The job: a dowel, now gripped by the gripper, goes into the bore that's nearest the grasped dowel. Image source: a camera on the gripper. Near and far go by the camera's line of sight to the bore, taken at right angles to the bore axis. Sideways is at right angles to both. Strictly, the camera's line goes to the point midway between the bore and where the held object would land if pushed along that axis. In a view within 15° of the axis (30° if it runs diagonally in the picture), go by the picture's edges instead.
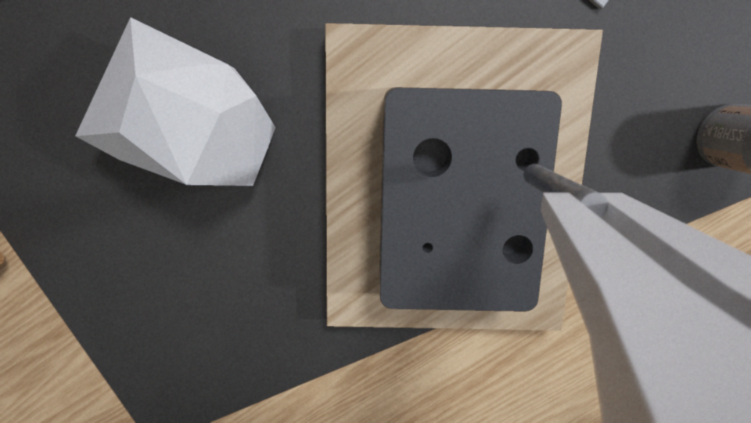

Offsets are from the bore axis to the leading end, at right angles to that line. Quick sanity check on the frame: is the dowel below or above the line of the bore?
Below

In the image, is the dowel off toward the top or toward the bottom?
Bottom

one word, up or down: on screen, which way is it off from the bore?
down

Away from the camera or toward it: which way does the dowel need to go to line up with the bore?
away
